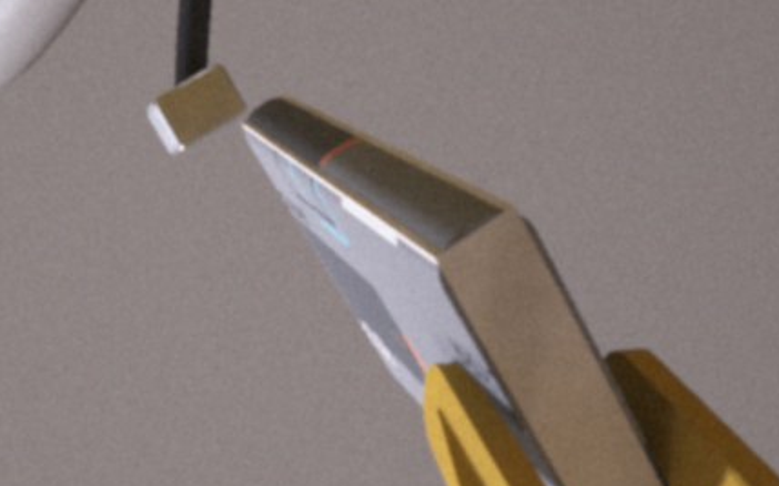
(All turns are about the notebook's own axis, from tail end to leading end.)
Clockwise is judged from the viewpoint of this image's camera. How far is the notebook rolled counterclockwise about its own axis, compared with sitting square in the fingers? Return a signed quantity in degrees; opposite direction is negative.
30

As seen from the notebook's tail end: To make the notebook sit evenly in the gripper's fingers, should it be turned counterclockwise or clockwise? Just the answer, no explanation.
Clockwise

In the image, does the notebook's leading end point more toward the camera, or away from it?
Away
